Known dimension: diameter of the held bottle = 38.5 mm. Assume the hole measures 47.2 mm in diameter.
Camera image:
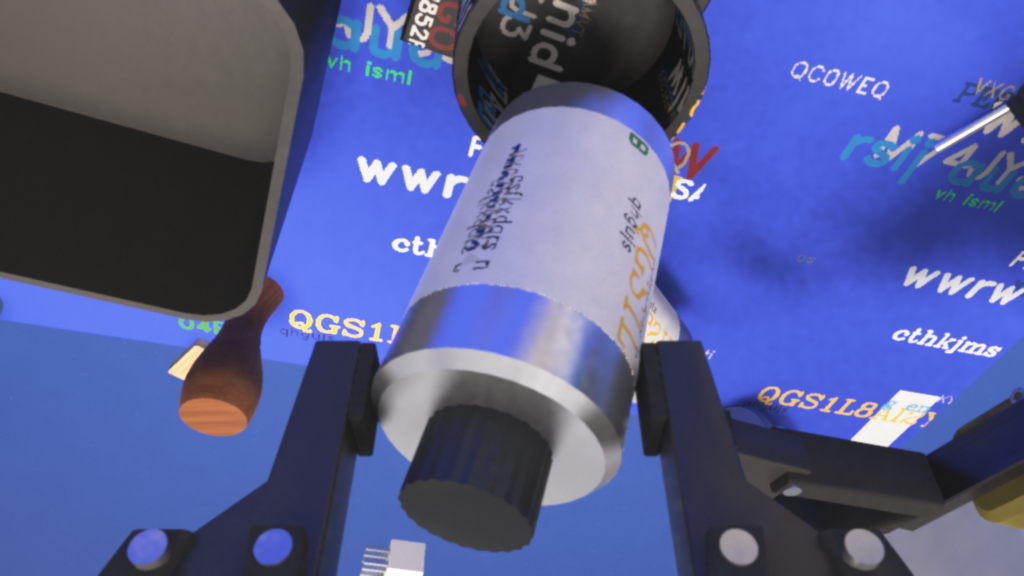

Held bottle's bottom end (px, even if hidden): x=581, y=158
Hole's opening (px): x=580, y=76
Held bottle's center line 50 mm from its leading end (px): x=522, y=341
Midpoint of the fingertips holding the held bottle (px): x=508, y=361
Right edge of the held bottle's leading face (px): x=665, y=161
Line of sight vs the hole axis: 30.7°
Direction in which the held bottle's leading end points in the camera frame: [0.25, -0.70, 0.66]
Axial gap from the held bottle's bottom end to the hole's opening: 13.0 mm
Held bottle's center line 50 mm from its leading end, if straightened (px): x=599, y=344
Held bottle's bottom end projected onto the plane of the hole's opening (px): x=578, y=123

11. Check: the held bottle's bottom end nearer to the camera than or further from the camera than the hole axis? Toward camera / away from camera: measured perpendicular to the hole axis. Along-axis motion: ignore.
Further

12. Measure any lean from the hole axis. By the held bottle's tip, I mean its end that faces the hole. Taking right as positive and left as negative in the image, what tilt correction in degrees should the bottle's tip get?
-14.5°
